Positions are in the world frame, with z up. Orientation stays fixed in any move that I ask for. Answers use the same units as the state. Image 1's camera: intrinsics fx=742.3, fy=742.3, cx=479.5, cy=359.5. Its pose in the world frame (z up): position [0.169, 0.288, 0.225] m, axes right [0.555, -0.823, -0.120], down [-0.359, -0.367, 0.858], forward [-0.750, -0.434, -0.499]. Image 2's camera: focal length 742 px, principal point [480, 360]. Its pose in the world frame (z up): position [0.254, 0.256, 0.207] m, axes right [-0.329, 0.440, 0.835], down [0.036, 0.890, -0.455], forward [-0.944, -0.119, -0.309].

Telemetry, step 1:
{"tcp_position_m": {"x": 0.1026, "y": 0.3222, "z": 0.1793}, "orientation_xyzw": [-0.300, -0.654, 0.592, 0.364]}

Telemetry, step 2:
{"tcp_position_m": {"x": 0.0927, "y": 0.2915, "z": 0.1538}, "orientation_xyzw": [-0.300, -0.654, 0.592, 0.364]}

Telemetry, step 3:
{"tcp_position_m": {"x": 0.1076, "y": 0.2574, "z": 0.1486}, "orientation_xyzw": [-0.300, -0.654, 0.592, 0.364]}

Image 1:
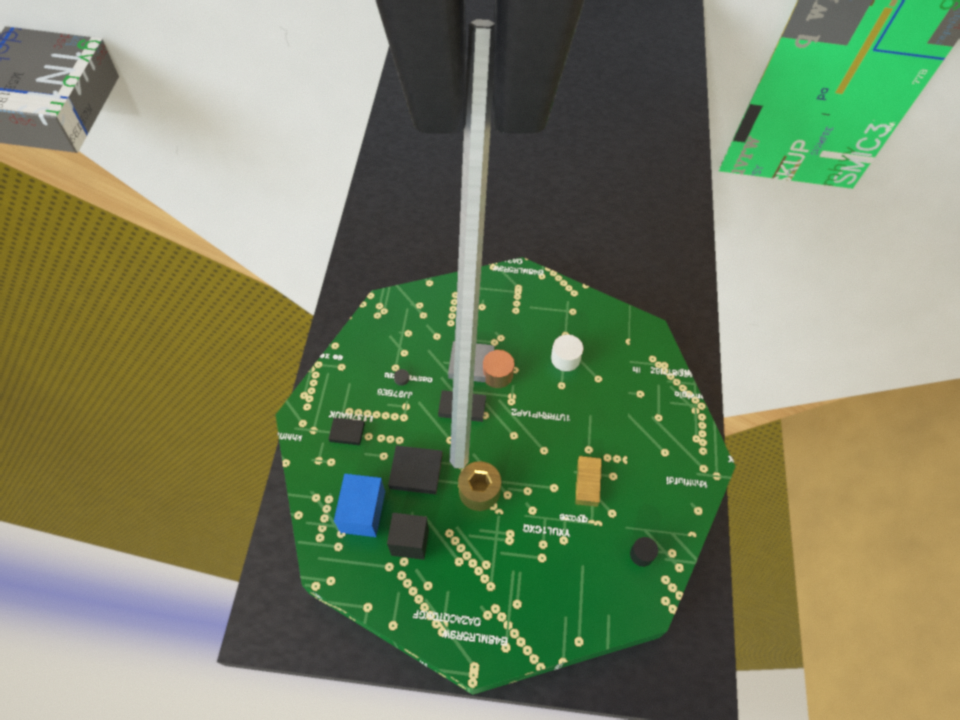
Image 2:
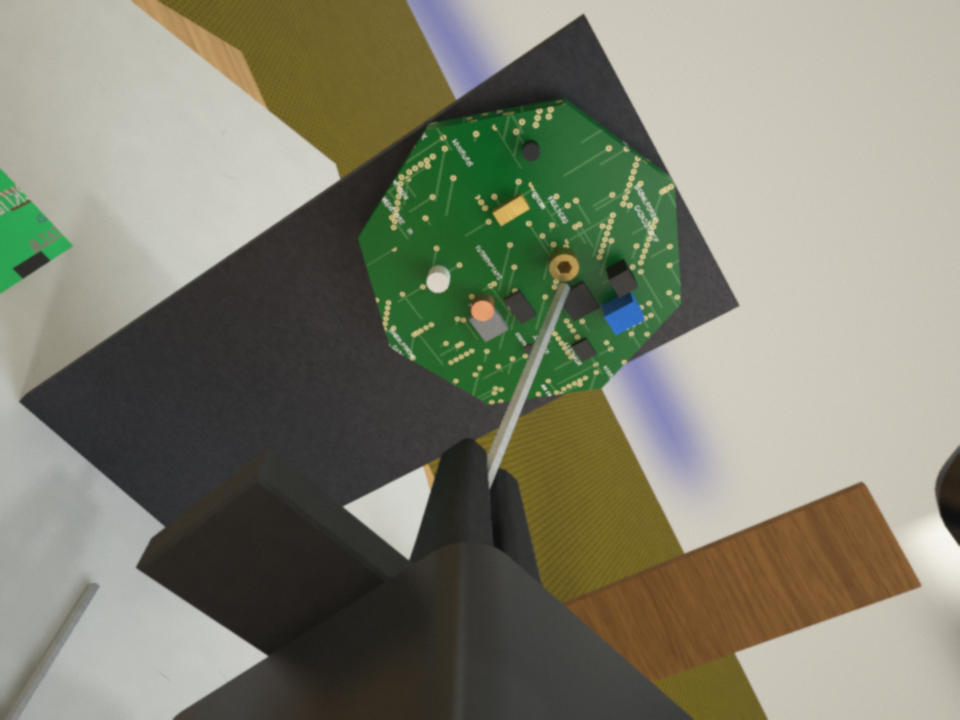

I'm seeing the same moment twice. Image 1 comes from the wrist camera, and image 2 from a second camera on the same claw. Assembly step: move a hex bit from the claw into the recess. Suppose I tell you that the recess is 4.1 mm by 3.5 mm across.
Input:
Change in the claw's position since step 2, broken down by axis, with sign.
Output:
{"x": 0.0149, "y": -0.0341, "z": -0.0052}
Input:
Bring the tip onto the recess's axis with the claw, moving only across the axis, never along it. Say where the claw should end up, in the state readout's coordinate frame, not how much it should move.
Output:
{"x": 0.1099, "y": 0.2540, "z": 0.1511}
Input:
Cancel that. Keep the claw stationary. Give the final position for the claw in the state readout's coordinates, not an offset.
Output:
{"x": 0.1076, "y": 0.2574, "z": 0.1486}
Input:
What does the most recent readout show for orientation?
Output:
[-0.300, -0.654, 0.592, 0.364]
